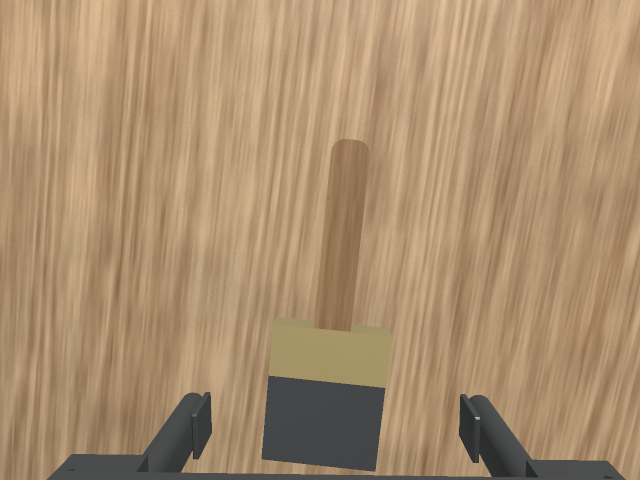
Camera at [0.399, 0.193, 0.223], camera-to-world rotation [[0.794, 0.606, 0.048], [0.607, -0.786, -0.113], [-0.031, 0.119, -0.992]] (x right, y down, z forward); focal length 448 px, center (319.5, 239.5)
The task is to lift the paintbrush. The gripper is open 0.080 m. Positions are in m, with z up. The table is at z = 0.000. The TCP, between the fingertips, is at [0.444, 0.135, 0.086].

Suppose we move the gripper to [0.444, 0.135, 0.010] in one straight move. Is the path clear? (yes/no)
yes

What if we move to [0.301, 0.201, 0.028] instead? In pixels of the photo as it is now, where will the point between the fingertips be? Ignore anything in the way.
[161, 27]

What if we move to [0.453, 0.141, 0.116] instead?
[378, 479]

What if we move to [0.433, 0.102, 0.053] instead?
[263, 418]

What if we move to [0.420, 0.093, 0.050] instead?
[225, 412]

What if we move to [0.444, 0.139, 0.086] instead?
[341, 404]

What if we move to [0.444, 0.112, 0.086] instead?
[291, 465]
